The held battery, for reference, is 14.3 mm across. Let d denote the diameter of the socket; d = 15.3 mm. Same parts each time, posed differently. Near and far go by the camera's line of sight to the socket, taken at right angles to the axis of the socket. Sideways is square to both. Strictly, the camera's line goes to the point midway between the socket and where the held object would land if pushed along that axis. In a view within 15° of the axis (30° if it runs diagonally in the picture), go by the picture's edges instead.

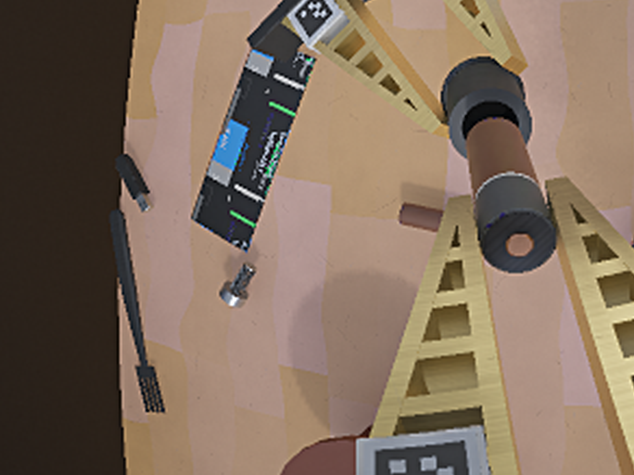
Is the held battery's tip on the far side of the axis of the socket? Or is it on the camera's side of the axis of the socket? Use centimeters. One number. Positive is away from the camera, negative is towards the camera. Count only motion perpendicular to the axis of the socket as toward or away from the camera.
0.0
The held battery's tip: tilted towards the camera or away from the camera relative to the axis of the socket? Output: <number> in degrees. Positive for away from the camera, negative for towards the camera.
0
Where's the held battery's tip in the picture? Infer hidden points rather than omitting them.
(494, 143)
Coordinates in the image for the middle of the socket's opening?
(490, 127)
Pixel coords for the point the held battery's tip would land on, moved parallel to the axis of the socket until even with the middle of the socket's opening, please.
(490, 127)

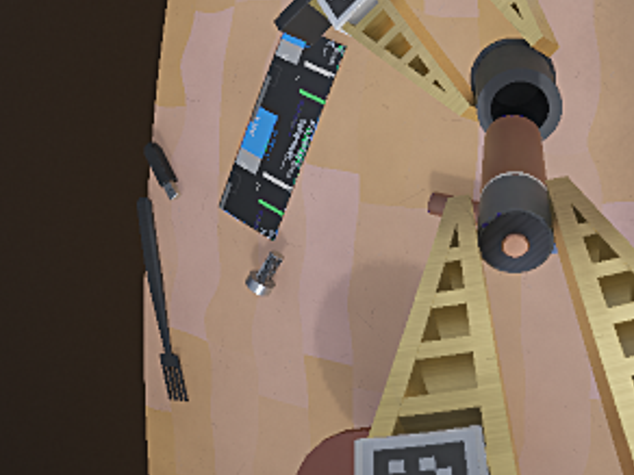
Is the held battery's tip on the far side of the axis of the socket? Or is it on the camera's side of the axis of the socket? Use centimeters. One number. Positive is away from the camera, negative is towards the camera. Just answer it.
0.5
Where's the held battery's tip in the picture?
(512, 140)
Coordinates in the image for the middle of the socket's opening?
(519, 109)
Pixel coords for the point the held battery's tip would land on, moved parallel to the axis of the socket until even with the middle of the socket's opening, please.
(510, 129)

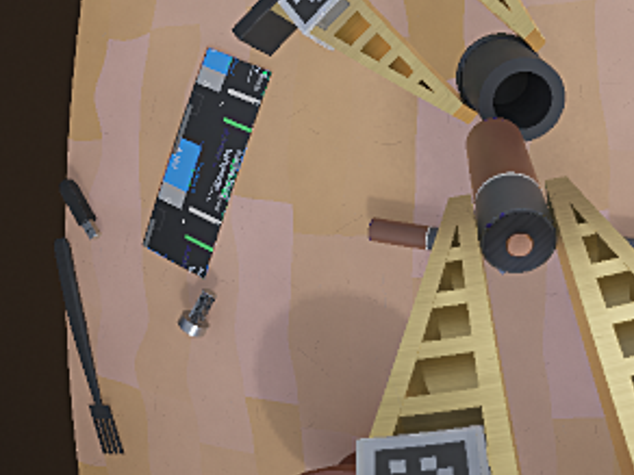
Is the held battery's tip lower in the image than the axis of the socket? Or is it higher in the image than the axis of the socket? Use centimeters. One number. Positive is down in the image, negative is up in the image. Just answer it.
1.1
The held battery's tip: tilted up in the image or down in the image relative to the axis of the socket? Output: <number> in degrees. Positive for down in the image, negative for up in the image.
-3
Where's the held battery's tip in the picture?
(494, 143)
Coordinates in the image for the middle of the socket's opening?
(522, 100)
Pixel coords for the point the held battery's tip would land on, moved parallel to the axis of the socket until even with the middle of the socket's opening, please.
(493, 142)

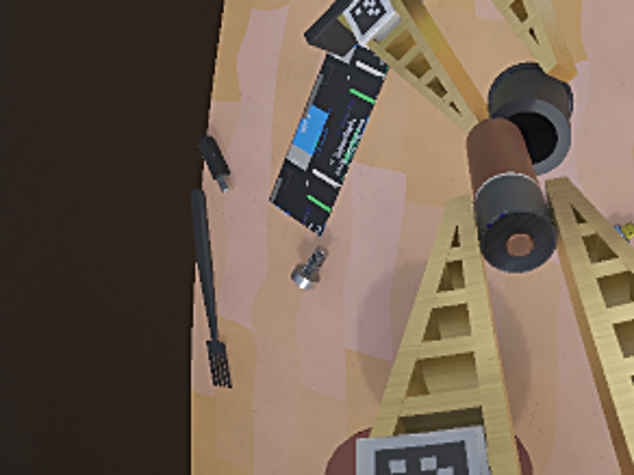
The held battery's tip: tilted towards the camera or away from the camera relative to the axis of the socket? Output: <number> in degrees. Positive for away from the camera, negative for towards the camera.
2
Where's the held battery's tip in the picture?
(494, 143)
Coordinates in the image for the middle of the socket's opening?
(528, 138)
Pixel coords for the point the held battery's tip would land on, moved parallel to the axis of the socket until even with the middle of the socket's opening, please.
(496, 134)

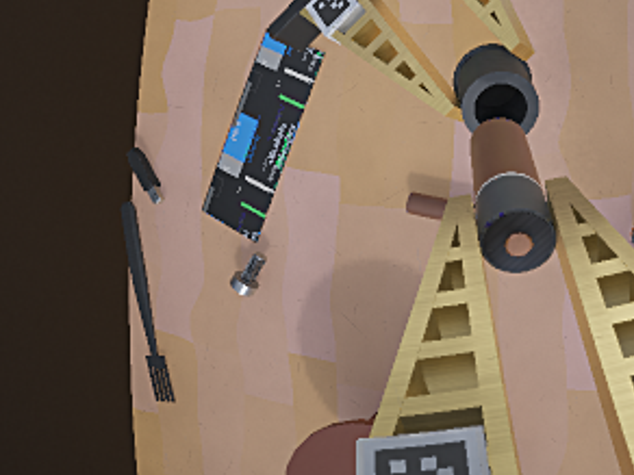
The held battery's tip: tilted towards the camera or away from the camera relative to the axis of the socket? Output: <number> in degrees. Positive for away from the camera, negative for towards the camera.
1
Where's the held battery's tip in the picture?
(498, 144)
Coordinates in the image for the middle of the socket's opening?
(500, 108)
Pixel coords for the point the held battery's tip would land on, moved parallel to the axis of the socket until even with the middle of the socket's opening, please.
(489, 111)

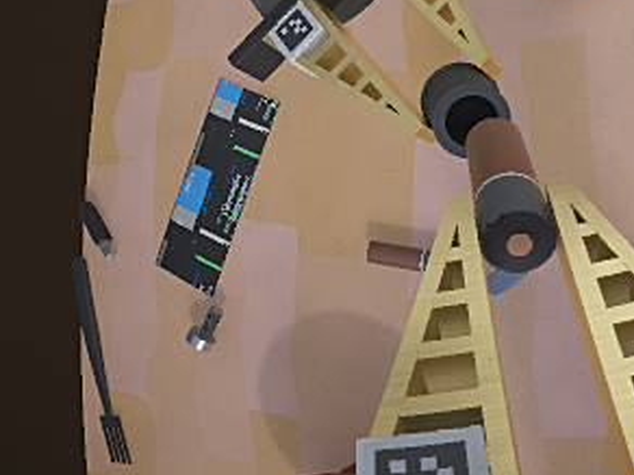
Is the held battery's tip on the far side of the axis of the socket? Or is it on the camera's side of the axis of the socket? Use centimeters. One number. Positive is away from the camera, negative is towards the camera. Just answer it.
0.1
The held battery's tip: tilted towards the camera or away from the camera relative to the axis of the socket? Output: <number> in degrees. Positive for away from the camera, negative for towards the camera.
-3
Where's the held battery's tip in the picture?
(494, 143)
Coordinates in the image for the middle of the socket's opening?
(472, 121)
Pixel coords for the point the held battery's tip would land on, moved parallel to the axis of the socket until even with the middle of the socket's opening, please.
(481, 122)

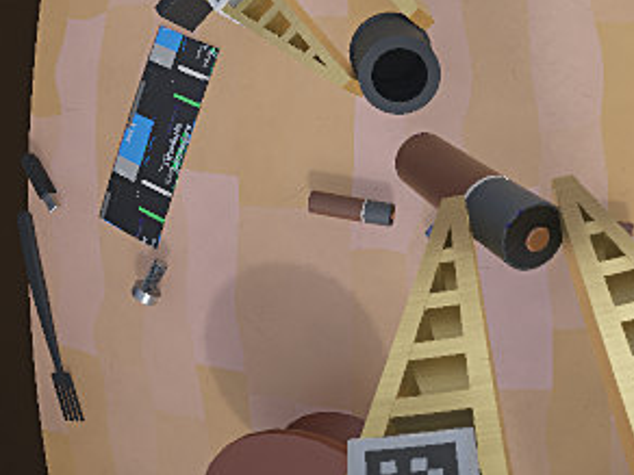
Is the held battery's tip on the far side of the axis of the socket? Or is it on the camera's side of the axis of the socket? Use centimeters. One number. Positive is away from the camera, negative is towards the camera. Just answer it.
1.6
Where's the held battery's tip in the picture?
(421, 159)
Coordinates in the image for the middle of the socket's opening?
(399, 75)
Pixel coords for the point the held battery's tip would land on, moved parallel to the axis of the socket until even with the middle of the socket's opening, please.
(410, 130)

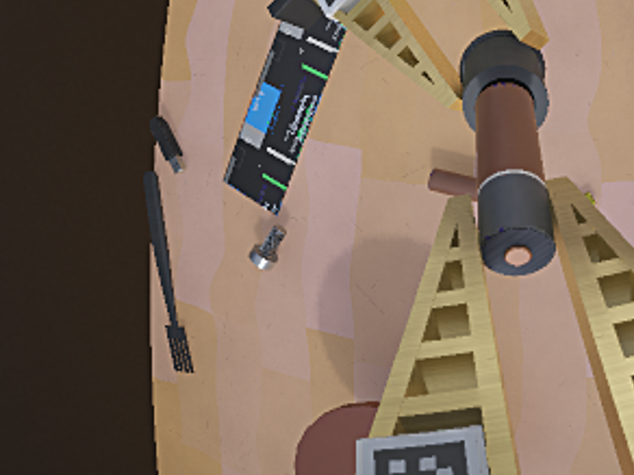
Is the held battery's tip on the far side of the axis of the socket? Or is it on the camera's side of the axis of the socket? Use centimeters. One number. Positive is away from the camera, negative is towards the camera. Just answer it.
-0.3
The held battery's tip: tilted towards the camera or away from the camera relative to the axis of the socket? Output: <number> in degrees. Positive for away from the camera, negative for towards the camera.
-11
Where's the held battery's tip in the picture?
(504, 106)
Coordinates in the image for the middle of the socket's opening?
(505, 104)
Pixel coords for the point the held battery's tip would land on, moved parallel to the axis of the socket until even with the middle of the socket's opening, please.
(502, 93)
